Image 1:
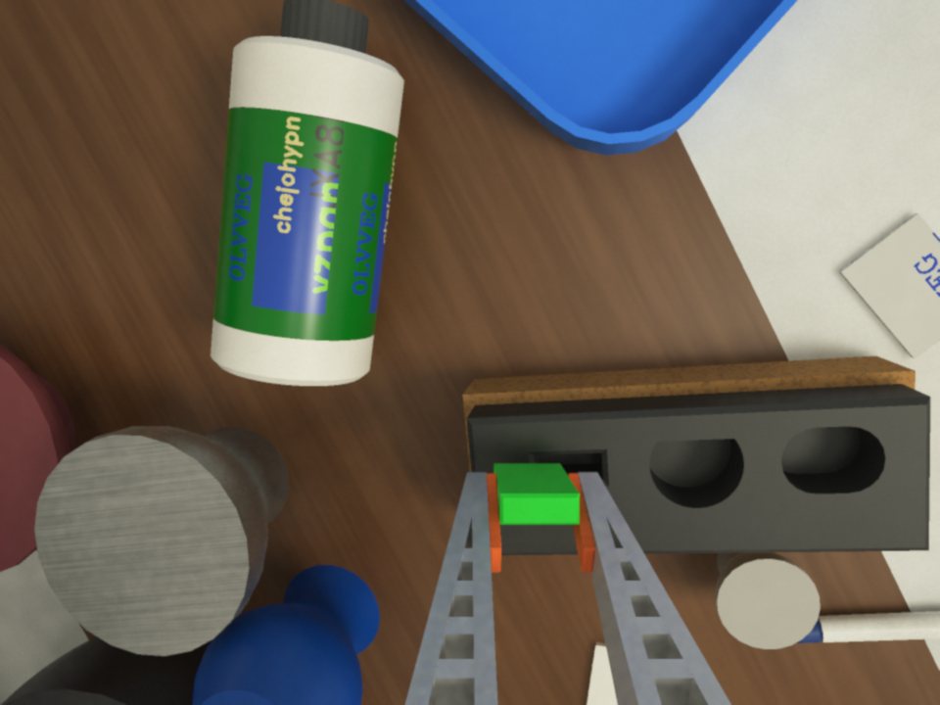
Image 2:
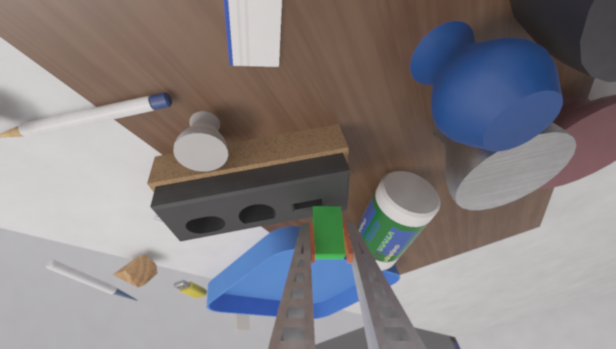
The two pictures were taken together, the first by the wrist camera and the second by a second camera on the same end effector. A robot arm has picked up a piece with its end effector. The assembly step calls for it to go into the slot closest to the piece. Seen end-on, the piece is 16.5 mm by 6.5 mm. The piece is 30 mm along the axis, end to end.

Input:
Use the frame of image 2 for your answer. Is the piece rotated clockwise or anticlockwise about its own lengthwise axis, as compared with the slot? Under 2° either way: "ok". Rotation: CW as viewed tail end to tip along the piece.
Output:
clockwise
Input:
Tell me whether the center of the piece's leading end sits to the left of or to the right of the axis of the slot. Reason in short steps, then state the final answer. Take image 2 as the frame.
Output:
Tip at (326, 208), slot at (308, 205)
Gap along the axis ≈ 4.0 mm
Pushed straight in, it lands at (324, 202)
Its miss has a component of 16.8 px to the right
Scale that way ≈ 1.65 px/mm
Offset = 16.8 / 1.65 = 10.2 mm
Answer: right
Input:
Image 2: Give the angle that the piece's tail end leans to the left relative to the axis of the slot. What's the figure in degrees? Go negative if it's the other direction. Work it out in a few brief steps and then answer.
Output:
Tip at (326, 208)
20 mm back along its center line: (328, 239)
If it were straight, that would be at (334, 237)
The difference has a component of 6.5 px to the left
At about 1.81 px/mm, that's 6.5 / 1.81 = 3.6 mm
Its tail end leans asin(3.6 / 20) = 10° that way, so its tip points to the right
Answer: 10
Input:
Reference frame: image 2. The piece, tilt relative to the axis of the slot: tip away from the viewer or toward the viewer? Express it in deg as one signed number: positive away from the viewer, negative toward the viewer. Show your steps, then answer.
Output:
Tip at (326, 208)
20 mm back along its center line: (328, 239)
If it were straight, that would be at (334, 237)
The difference has a component of 1.3 px away from the viewer
At about 0.87 px/mm, that's 1.3 / 0.87 = 1.5 mm
Its tail end leans asin(1.5 / 20) = 4° that way, so its tip points toward the viewer
Answer: -4
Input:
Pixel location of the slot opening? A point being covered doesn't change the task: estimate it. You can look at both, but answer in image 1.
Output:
(568, 469)
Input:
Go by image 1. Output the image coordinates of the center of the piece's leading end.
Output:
(526, 475)
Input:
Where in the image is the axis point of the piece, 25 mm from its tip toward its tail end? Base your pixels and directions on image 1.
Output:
(537, 503)
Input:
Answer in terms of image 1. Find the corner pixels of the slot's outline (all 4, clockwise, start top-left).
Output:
(533, 456), (601, 454), (603, 481), (535, 483)
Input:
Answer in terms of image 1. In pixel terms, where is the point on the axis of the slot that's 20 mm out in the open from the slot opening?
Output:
(567, 498)
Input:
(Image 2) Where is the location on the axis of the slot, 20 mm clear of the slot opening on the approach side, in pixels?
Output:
(314, 234)
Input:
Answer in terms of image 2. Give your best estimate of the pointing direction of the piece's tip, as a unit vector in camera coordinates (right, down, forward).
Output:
[0.00, -0.80, 0.59]
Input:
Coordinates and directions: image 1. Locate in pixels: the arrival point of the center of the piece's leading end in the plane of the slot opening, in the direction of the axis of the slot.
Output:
(527, 470)
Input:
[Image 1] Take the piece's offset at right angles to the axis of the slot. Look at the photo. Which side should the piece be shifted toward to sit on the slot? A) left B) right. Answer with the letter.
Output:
B
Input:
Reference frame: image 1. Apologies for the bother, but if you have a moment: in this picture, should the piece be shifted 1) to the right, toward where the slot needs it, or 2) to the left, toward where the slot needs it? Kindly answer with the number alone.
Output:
1
